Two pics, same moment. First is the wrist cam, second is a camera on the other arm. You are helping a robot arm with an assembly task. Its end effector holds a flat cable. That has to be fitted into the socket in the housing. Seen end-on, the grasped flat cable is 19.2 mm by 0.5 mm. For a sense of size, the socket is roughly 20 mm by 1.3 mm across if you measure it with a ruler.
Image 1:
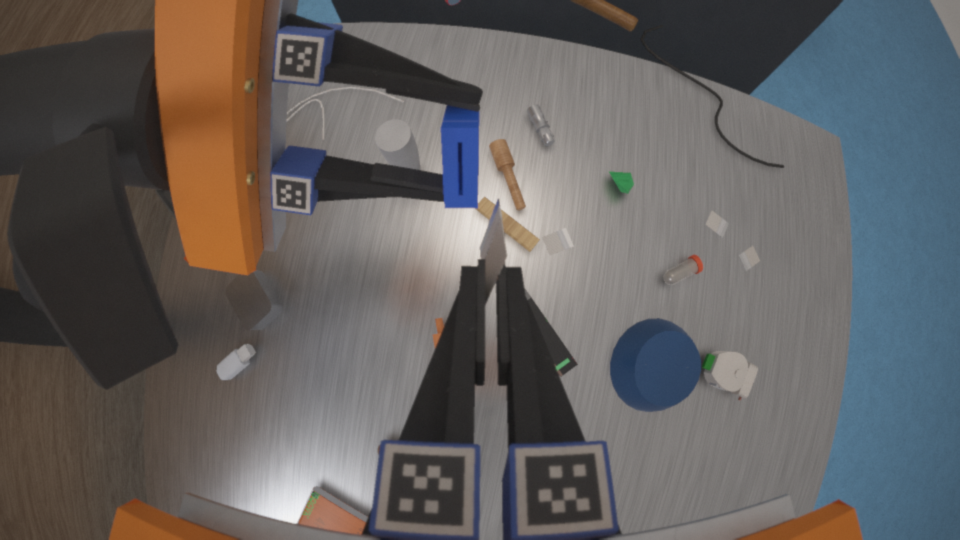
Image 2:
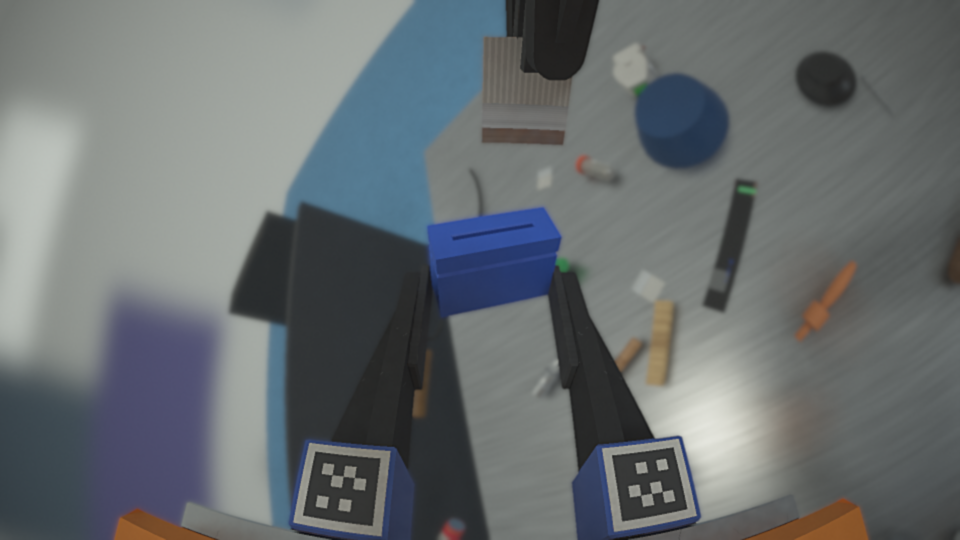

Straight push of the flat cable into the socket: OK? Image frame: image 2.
Not yet. Tilt the flat cable's back end 3° towards the camera, pivoting on its leading end. Turn it 15° counterclockwise, as seen from its back end. Shift the flat cable 0.005 m left and 0.012 m towards the camera. Then push it straight in.
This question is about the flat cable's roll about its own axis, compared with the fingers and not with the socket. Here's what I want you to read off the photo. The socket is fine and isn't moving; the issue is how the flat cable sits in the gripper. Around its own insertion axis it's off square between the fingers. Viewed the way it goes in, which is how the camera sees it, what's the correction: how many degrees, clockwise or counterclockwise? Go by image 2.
15 degrees counterclockwise
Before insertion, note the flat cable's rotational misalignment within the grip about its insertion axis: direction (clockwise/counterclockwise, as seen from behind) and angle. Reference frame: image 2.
Clockwise, 15°
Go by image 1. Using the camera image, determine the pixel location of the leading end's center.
(488, 223)
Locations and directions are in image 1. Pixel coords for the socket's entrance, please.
(460, 170)
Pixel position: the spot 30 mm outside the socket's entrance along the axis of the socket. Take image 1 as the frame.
(454, 225)
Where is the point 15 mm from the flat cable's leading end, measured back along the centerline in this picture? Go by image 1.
(492, 256)
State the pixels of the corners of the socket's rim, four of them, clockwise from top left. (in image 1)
(457, 142), (461, 142), (462, 196), (458, 195)
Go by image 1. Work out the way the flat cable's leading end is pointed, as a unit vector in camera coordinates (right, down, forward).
[-0.05, -0.69, 0.72]
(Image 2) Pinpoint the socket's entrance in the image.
(494, 230)
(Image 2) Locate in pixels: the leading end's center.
(522, 143)
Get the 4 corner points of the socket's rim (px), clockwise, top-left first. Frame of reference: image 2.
(452, 235), (532, 222), (534, 225), (453, 239)
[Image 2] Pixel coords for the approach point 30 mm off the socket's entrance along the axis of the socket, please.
(502, 114)
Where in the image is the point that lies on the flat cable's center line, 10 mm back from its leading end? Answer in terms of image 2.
(525, 103)
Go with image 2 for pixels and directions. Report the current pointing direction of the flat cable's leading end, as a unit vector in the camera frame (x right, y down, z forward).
[-0.01, 0.70, 0.71]
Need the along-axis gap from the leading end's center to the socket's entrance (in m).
0.017
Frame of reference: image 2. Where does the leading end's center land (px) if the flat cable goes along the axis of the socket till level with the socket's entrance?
(516, 201)
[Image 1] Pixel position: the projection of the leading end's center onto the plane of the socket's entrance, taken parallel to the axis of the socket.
(488, 193)
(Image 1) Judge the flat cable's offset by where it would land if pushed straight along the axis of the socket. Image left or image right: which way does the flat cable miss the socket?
Image right
